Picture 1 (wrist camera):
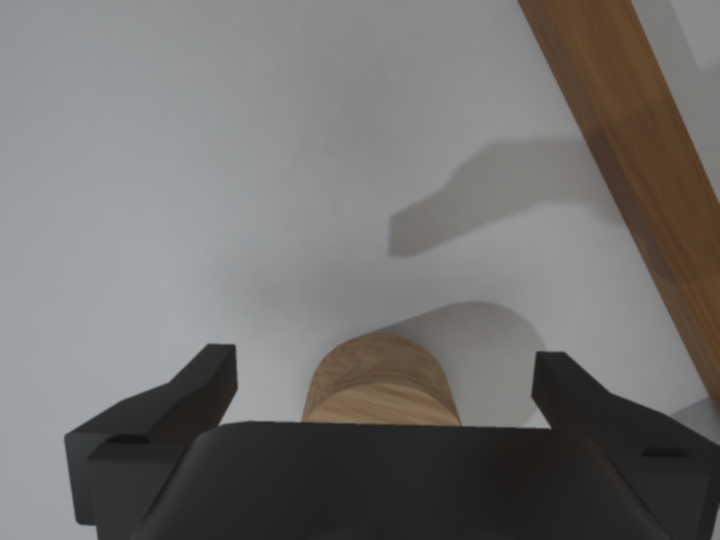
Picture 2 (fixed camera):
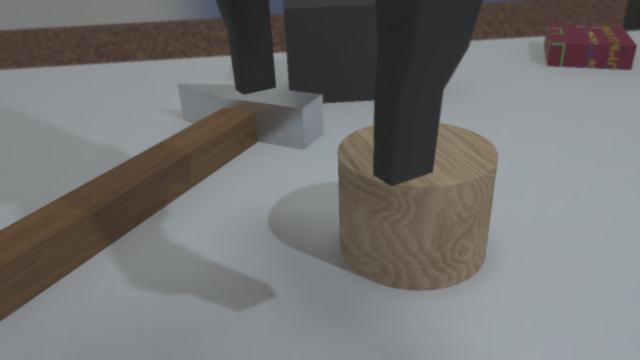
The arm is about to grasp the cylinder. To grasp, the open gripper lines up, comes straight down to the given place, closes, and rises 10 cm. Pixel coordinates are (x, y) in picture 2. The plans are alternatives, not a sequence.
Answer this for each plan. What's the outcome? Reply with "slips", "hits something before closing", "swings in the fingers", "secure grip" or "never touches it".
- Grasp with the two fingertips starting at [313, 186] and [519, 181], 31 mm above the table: secure grip
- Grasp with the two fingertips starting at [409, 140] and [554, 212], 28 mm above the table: slips
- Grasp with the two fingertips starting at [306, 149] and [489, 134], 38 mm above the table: slips
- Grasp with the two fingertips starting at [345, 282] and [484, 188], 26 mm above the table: hits something before closing
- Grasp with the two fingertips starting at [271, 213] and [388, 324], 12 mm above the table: never touches it
